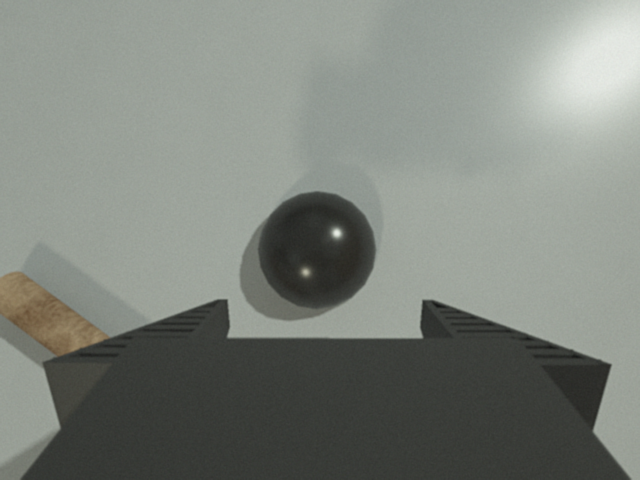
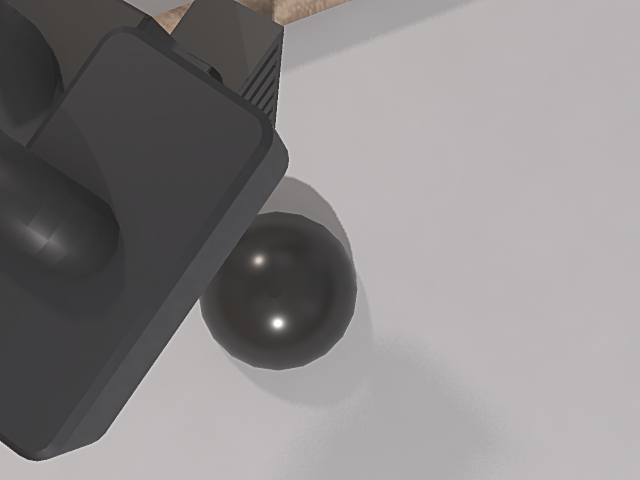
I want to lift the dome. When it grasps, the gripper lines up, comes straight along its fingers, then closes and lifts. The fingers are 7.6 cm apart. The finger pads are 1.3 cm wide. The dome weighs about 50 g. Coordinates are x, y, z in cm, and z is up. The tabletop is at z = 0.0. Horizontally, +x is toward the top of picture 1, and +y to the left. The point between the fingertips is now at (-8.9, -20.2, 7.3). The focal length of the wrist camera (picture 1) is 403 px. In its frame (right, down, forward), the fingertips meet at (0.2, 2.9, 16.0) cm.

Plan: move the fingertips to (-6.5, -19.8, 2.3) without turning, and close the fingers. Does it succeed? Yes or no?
No

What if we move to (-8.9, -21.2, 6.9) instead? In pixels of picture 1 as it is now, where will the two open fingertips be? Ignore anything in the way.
(256, 312) and (443, 312)

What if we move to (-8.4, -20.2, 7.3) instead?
(229, 300) and (420, 301)

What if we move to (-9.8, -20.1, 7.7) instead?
(221, 338) and (420, 339)

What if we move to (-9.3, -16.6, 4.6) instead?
(163, 318) and (328, 318)

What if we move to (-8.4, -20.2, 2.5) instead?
(251, 295) and (398, 295)

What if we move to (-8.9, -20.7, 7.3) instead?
(240, 313) and (432, 313)

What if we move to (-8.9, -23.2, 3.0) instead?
(307, 306) and (460, 306)
